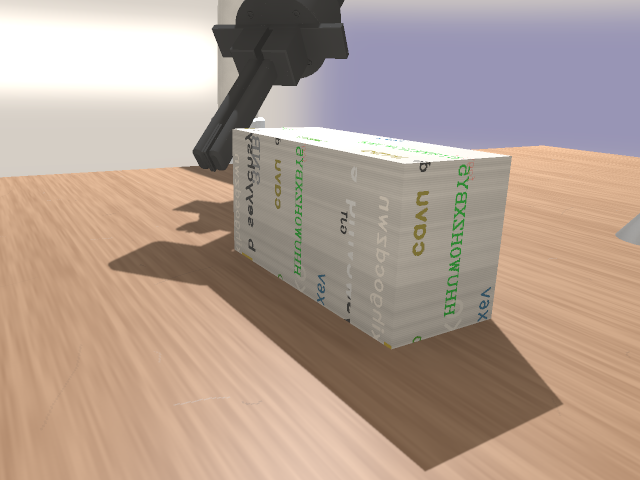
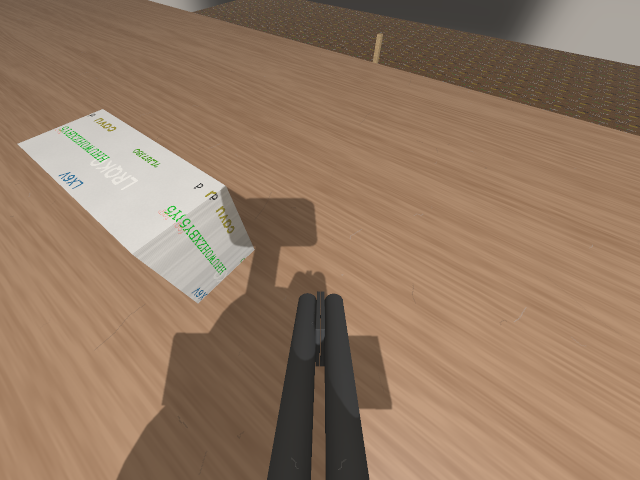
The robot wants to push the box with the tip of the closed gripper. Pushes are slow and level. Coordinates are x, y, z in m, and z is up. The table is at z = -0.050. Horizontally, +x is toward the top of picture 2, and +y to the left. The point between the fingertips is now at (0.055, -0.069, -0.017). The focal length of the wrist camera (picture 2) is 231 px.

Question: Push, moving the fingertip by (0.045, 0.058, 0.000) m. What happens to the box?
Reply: It slides along with almost no turn.

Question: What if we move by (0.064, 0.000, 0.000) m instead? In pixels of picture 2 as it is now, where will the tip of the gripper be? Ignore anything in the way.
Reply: (320, 199)

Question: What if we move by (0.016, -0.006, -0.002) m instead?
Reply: (332, 275)

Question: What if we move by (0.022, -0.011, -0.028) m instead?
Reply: (339, 284)

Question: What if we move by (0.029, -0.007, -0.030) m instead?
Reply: (331, 274)

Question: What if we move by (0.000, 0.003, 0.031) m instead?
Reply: (312, 277)
